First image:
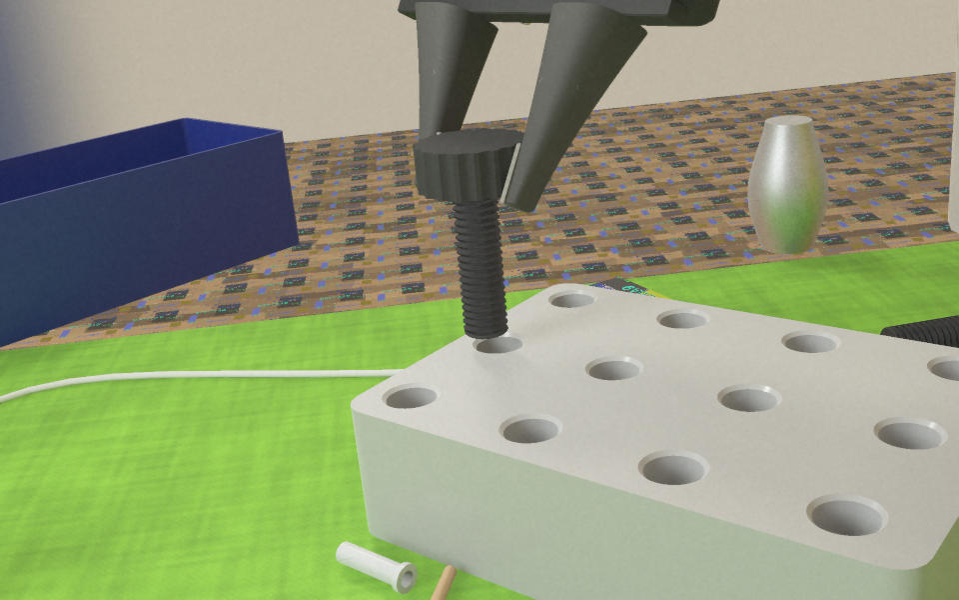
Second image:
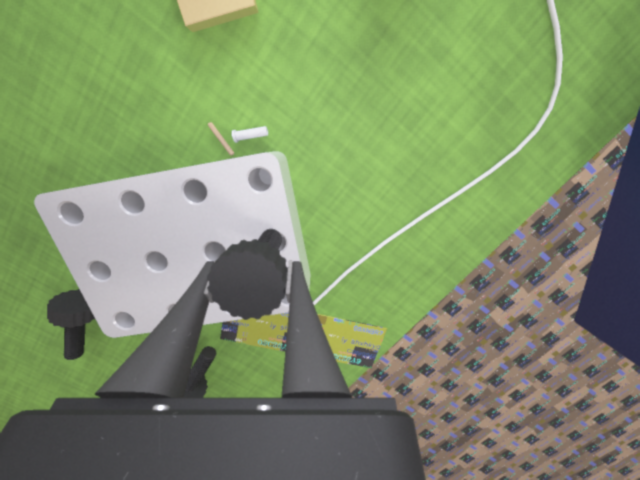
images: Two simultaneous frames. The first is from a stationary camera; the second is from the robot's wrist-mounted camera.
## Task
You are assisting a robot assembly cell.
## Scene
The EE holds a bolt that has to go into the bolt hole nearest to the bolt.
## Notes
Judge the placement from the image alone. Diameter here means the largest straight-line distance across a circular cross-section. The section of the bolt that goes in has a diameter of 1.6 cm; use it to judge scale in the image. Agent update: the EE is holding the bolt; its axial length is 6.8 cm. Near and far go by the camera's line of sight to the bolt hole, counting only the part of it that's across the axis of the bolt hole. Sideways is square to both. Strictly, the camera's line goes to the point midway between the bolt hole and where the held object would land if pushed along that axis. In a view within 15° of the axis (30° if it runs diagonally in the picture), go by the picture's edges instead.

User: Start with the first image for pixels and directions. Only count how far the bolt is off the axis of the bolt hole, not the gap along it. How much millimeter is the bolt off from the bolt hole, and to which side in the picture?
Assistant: 4 mm to the left

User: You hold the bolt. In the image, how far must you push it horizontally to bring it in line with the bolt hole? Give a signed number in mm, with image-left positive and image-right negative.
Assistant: -4 mm

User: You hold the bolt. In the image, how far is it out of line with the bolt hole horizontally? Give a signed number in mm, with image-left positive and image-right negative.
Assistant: +4 mm

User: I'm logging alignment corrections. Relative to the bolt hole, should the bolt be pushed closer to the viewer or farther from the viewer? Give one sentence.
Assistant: It should be pushed farther from the viewer.

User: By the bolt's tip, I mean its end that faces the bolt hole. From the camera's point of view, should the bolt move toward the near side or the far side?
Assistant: Toward the far side.

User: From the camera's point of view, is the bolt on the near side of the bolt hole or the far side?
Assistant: The near side.
